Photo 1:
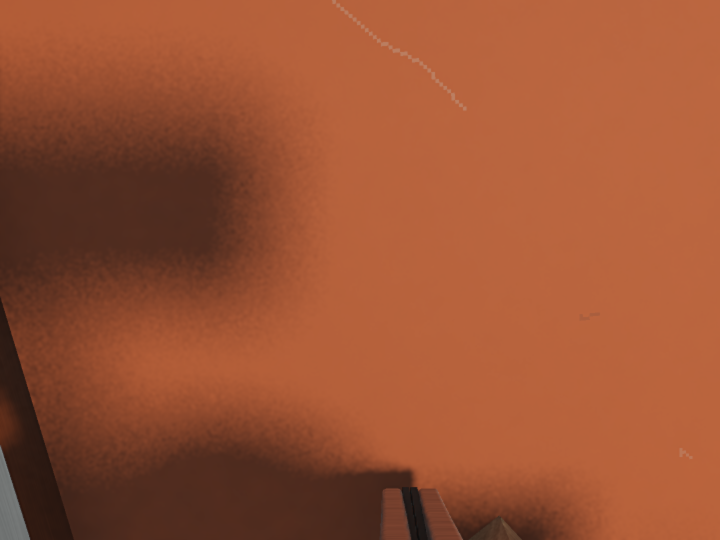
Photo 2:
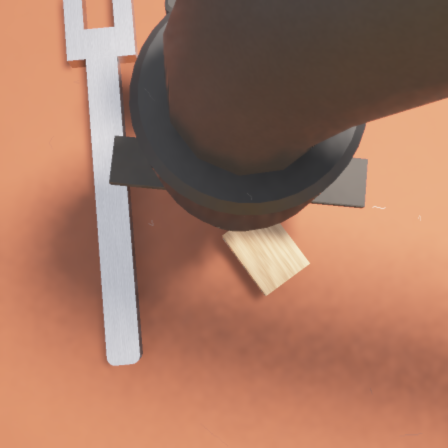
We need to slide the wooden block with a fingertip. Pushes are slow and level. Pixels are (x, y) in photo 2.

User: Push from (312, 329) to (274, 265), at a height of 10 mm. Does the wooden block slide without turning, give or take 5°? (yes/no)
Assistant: yes
